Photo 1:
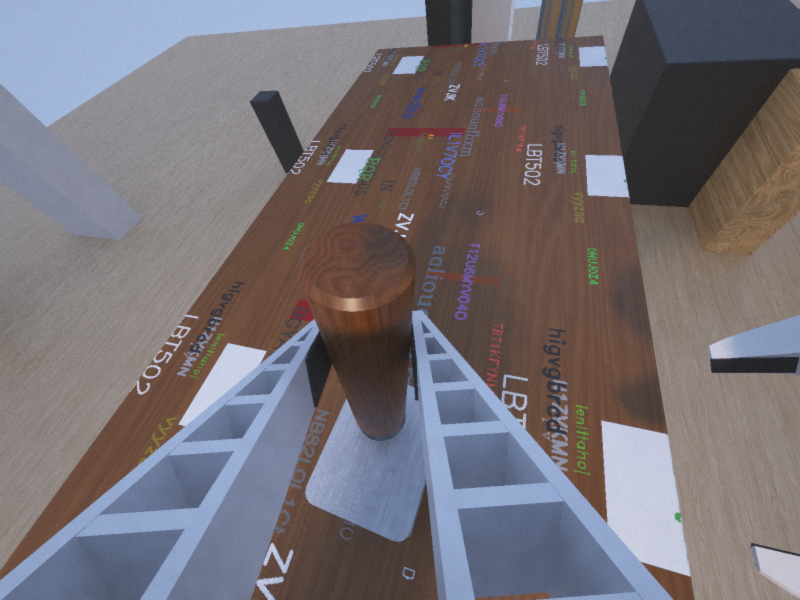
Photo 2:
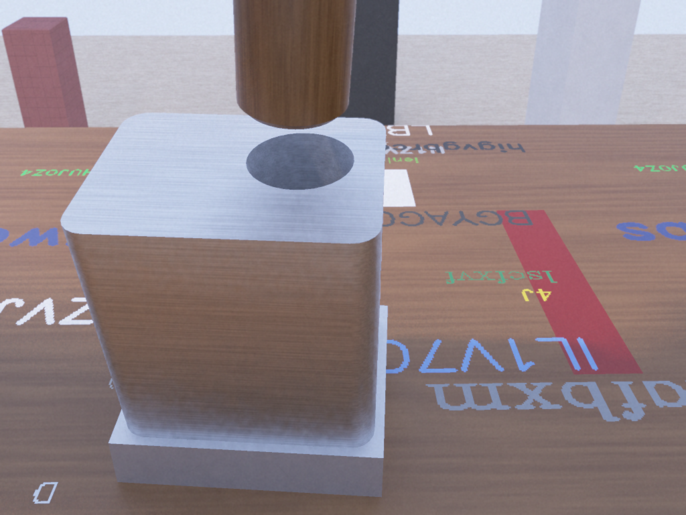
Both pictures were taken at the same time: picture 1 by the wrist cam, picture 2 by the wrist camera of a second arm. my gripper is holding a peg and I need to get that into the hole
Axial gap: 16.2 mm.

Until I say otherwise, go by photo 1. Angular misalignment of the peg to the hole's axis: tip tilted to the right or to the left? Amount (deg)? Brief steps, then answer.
Tip at [380, 411]
50 mm back along its center line: [375, 377]
If it were straight, that would be at [372, 385]
The difference has a component of 1.9 px to the right
At about 2.33 px/mm, that's 1.9 / 2.33 = 0.8 mm
Its rear end leans asin(0.8 / 50) = 1° that way, so its tip points to the left
Answer: 1° left
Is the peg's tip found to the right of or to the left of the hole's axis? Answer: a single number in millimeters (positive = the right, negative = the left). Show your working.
Tip at [380, 411], hole at [381, 415]
Gap along the axis ≈ 16.2 mm
Pushed straight in, it lands at [381, 417]
Its miss has a component of 0.3 px to the right
Scale that way ≈ 1.65 px/mm
Offset = 0.3 / 1.65 = 0.2 mm
Answer: 0.2
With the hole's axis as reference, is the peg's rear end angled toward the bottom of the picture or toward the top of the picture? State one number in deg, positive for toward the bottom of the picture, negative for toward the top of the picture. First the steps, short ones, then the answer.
Tip at [380, 411]
50 mm back along its center line: [375, 377]
If it were straight, that would be at [372, 385]
The difference has a component of 8.0 px toward the top of the picture
At about 2.3 px/mm, that's 8.0 / 2.3 = 3.5 mm
Its rear end leans asin(3.5 / 50) = 4° that way, so its tip points toward the bottom of the picture
Answer: -4
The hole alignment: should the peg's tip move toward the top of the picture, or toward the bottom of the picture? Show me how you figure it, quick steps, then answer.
Tip at [380, 411], hole at [381, 415]
Gap along the axis ≈ 16.2 mm
Pushed straight in, it lands at [381, 417]
Its miss has a component of 2.2 px toward the bottom of the picture
Scale that way ≈ 1.72 px/mm
Offset = 2.2 / 1.72 = 1.3 mm
Answer: Up
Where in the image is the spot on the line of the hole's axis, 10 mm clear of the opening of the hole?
[380, 411]
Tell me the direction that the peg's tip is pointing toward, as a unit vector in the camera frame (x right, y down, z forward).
[-0.03, 0.57, 0.82]
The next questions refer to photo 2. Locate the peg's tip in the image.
[292, 106]
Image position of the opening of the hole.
[300, 159]
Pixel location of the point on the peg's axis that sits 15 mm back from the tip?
[293, 49]
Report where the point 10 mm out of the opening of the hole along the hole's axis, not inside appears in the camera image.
[298, 126]
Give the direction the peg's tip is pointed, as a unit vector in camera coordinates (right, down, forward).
[-0.06, 0.77, 0.63]
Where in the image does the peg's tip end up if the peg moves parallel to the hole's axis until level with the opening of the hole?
[295, 160]
